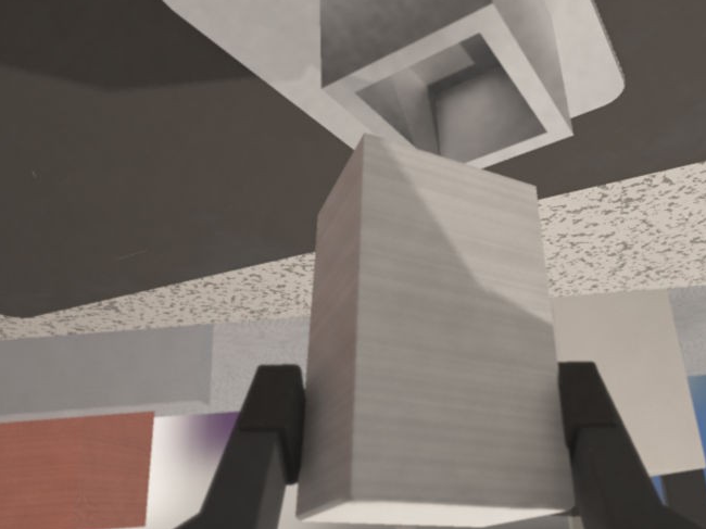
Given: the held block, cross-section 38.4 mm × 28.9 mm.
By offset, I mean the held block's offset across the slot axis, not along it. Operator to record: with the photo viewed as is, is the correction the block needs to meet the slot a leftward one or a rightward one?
Rightward
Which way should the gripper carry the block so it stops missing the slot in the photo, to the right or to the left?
It should carry it to the right.
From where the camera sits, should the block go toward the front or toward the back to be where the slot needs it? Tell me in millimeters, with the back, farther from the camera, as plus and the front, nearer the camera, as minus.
+2.1 mm
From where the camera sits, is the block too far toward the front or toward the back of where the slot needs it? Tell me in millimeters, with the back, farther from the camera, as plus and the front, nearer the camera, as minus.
-2.1 mm
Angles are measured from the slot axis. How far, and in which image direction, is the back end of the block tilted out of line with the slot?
3° to the left
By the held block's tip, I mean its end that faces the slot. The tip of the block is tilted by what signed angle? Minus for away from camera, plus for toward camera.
-7°
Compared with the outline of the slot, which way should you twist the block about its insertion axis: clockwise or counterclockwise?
Twist it clockwise.
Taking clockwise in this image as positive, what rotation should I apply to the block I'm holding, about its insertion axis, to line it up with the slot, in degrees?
+33°
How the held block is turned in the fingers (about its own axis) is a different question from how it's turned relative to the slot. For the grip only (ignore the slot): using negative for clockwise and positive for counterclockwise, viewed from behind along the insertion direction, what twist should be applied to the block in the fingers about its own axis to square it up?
25°
